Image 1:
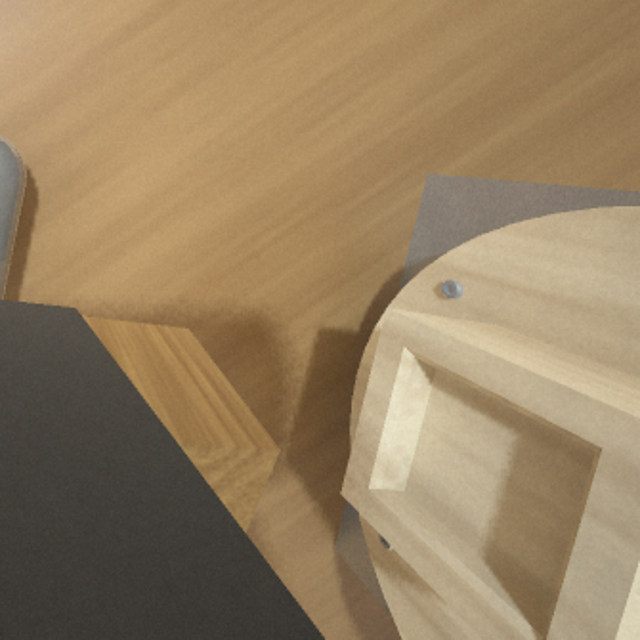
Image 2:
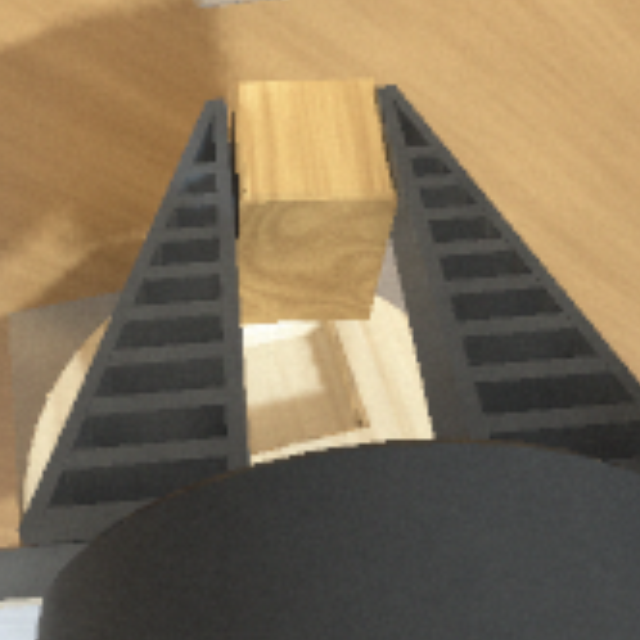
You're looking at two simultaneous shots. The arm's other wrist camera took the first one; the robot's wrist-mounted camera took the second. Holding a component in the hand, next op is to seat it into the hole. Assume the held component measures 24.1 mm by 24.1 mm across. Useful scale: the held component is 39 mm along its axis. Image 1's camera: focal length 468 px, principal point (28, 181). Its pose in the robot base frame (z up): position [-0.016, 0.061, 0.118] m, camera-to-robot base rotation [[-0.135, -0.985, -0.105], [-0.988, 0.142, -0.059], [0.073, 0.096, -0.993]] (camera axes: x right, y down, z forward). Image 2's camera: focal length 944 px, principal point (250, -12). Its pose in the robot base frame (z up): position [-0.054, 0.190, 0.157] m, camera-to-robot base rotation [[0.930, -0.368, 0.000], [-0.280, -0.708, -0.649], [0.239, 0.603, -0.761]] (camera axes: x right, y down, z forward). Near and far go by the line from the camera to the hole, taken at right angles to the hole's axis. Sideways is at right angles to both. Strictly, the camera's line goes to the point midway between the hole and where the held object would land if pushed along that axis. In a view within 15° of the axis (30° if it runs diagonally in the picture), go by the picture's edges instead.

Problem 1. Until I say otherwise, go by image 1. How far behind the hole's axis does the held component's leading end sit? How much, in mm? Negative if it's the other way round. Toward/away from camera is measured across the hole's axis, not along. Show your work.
Image 1: tip at (207, 448), hole at (460, 472)
Image 2: tip at (295, 264), hole at (287, 378)
Let g be the gap along the axis, d the offset away from image 1's camera, and s the offset downward in image 1
s ≈ 0.9 mm
In image 1 it looks 28.2 mm out along the axis: 0.68 g + 0.73 d = 28.2
In image 2 it looks -0.3 mm across the axis (right is positive): -0.79 d - 0.62 s = -0.3
Solving: g = 41.8 mm, d = -0.3 mm
So: -0.3

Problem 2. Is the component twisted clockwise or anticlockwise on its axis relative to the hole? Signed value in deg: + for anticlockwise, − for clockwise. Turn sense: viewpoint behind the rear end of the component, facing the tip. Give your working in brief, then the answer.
Across its tip, its midline runs from (185, 506) to (230, 384)
Matched to the hole, that would run from (191, 518) to (222, 376)
So it's rolled about 10° clockwise
So: -10

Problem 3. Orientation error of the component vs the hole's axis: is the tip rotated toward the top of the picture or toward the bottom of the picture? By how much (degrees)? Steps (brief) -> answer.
Tip at (207, 448)
10 mm back along its center line: (143, 443)
If it were straight, that would be at (141, 440)
The difference has a component of 3.2 px toward the bottom of the picture
At about 7.9 px/mm, that's 3.2 / 7.9 = 0.4 mm
Its rear end leans asin(0.4 / 10) = 2° that way, so its tip points toward the top of the picture
So: Up, 2°

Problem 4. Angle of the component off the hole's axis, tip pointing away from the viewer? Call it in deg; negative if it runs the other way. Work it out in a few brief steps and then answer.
Tip at (207, 448)
10 mm back along its center line: (143, 443)
If it were straight, that would be at (141, 440)
The difference has a component of 1.7 px toward the viewer
At about 2.6 px/mm, that's 1.7 / 2.6 = 0.7 mm
Its rear end leans asin(0.7 / 10) = 4° that way, so its tip points away from the viewer
So: 4
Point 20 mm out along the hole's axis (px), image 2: (291, 326)
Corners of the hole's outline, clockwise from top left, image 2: (216, 338), (326, 314), (364, 422), (243, 451)
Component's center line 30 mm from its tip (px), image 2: (307, 166)
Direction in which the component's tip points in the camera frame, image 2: [-0.04, 0.74, 0.67]
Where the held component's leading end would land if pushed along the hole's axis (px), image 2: (285, 382)
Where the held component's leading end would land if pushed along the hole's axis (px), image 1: (464, 479)

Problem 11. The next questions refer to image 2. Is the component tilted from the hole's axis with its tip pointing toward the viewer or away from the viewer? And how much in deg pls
Away, 4°

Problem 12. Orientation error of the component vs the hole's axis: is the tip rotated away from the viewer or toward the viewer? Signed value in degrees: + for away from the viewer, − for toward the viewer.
4
